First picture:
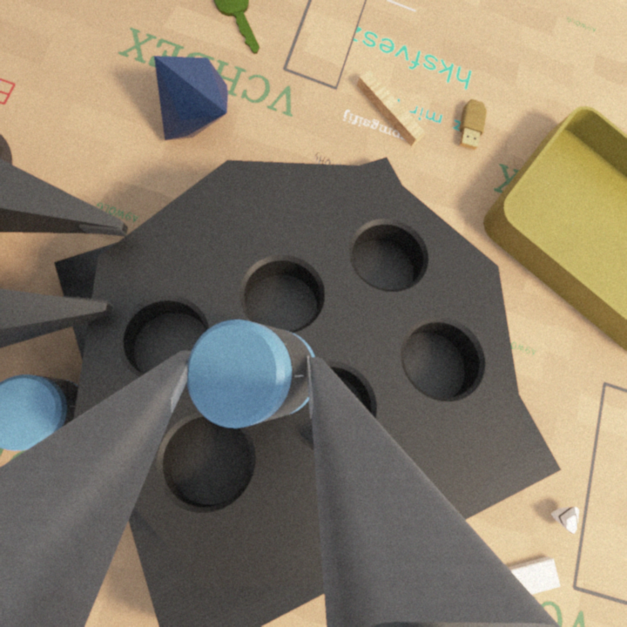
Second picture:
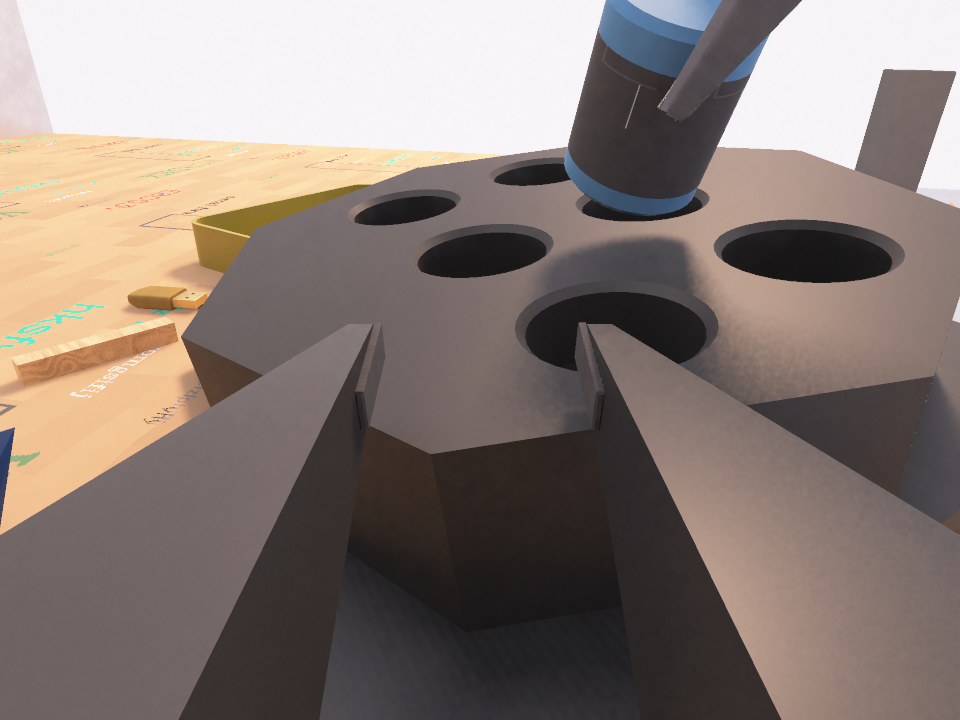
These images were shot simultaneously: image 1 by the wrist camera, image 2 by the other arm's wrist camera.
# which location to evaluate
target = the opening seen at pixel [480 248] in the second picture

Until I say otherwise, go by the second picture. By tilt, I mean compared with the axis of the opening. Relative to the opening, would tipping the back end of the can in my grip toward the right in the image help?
No
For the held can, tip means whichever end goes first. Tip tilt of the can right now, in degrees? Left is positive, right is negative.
+15°
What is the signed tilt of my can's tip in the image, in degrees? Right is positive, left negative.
-15°
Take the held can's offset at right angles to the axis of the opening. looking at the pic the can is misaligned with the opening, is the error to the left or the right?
to the right
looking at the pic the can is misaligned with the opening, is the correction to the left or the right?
to the left
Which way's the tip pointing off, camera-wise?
Away from the camera.
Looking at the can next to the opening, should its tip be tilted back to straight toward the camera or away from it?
Its tip should be tilted back toward the camera.
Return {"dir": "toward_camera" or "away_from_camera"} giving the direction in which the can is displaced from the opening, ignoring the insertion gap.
{"dir": "away_from_camera"}
